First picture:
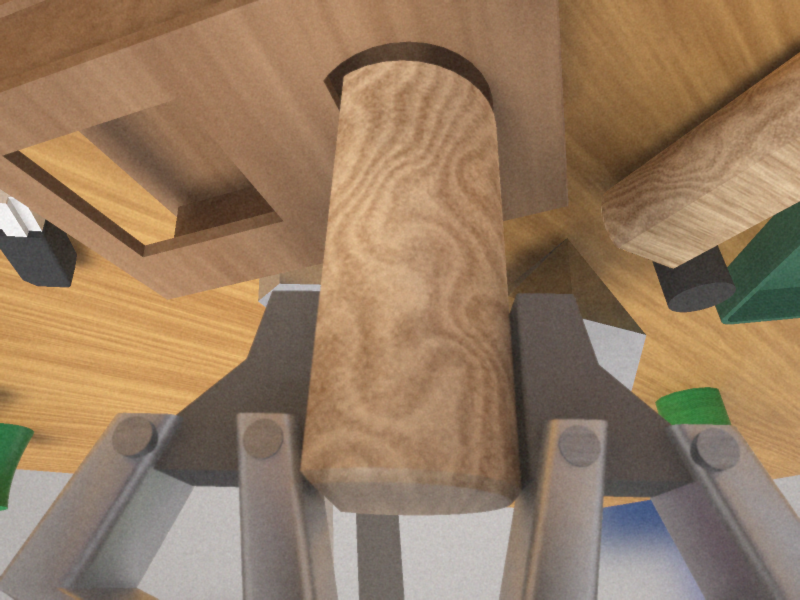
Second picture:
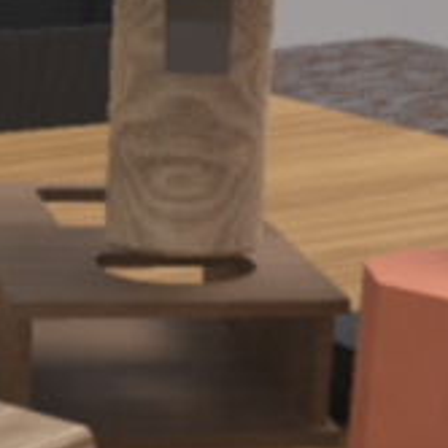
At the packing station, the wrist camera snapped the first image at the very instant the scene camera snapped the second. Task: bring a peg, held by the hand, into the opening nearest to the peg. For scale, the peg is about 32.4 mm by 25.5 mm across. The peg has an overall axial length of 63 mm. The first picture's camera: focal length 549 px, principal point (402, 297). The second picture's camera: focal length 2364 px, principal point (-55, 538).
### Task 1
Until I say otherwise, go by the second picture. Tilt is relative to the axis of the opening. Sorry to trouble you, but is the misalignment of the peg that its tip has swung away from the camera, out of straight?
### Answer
No

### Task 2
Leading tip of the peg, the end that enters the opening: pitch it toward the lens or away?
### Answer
Away

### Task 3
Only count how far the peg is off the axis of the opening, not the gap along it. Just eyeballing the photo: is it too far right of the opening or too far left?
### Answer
It's too far right.

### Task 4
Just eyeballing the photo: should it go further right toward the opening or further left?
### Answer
It should go further left.

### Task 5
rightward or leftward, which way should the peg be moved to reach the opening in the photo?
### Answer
leftward
